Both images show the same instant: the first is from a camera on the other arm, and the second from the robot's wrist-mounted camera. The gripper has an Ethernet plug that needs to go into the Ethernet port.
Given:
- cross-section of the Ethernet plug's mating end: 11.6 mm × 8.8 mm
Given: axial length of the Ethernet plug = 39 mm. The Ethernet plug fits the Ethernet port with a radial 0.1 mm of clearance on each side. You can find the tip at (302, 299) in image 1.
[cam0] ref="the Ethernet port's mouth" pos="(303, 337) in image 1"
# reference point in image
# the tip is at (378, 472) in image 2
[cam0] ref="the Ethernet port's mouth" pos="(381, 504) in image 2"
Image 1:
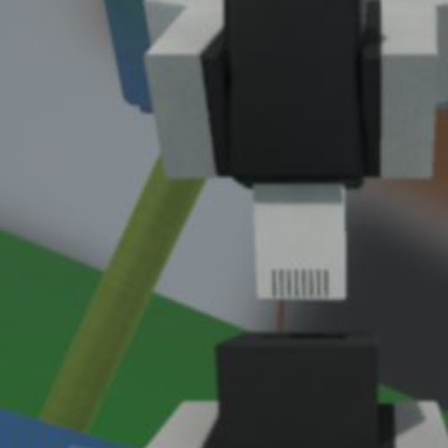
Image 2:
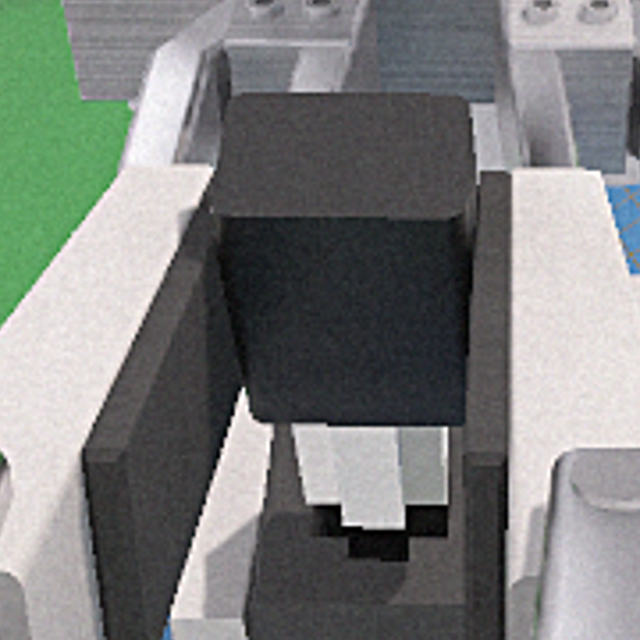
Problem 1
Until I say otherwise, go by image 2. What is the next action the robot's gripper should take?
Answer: It's lined up and straight, so guide it straight in.
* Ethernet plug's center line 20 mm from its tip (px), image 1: (299, 145)
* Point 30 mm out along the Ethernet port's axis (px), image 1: (298, 104)
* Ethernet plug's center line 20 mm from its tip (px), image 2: (362, 327)
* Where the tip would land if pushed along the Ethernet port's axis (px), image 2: (381, 504)
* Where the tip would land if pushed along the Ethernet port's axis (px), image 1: (303, 337)
